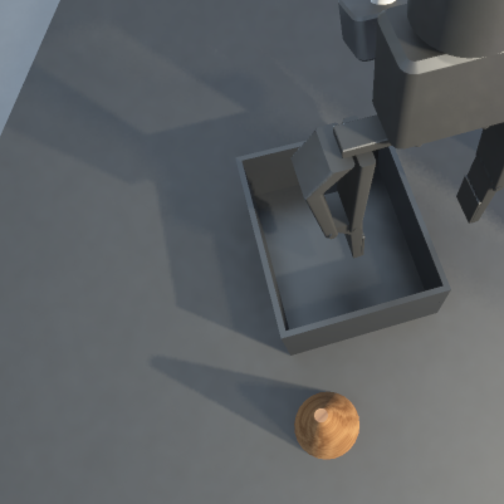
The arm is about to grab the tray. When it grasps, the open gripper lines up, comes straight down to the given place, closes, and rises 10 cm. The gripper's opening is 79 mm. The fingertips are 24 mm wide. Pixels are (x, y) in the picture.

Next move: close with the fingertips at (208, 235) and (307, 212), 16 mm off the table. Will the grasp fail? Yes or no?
No
